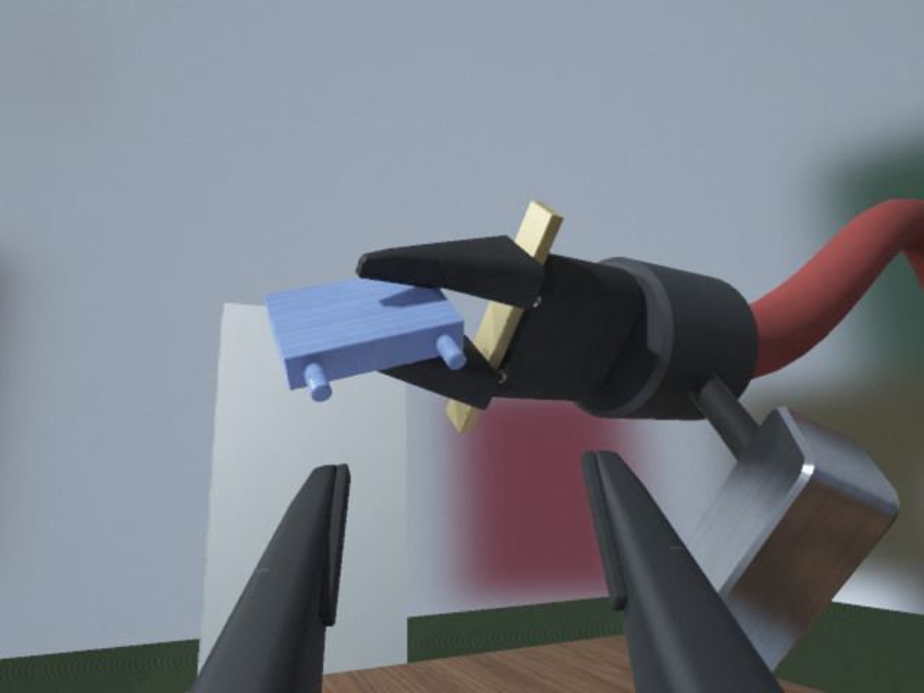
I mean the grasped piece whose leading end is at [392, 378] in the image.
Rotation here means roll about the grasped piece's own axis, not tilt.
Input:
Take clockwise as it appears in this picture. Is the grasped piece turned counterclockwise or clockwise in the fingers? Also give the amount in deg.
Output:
Counterclockwise, 21 degrees
